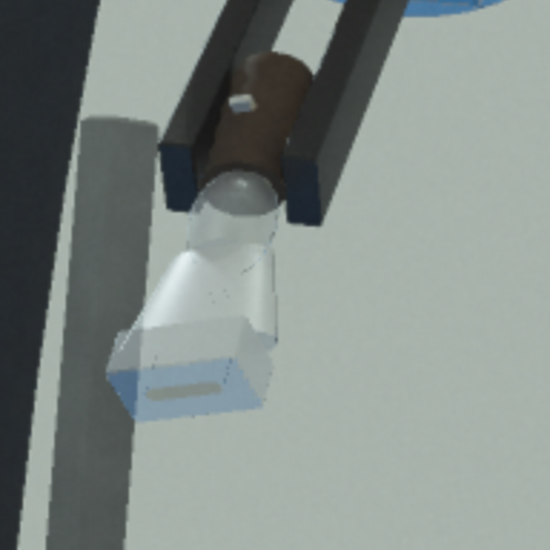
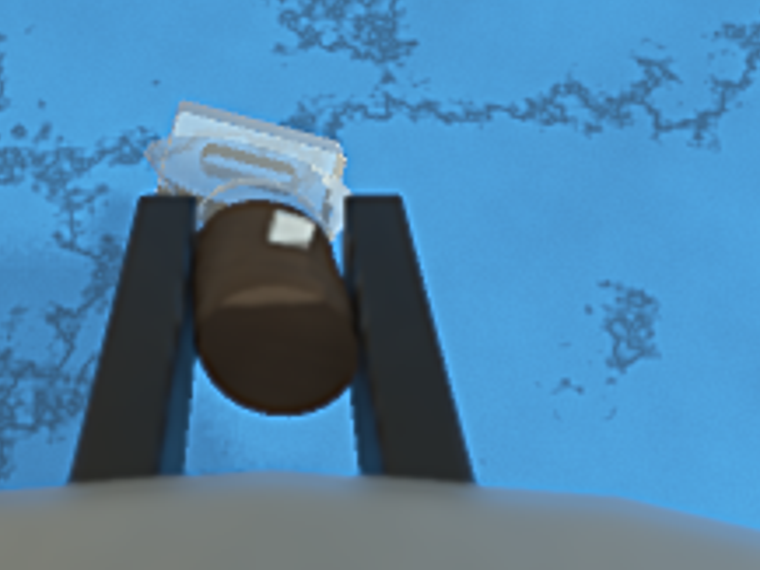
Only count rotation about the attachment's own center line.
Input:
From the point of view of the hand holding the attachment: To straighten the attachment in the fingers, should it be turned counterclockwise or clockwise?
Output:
Counterclockwise

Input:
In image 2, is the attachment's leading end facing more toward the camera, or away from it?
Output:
Away

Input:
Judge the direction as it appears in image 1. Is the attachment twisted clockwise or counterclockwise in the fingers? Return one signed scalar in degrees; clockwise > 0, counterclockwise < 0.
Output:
-16

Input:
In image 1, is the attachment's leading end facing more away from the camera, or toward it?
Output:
Toward

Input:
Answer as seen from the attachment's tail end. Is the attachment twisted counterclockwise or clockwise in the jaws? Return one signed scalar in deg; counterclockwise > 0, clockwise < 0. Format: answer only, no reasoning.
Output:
-16

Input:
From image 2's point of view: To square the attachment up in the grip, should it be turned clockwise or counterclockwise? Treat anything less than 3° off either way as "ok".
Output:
Counterclockwise
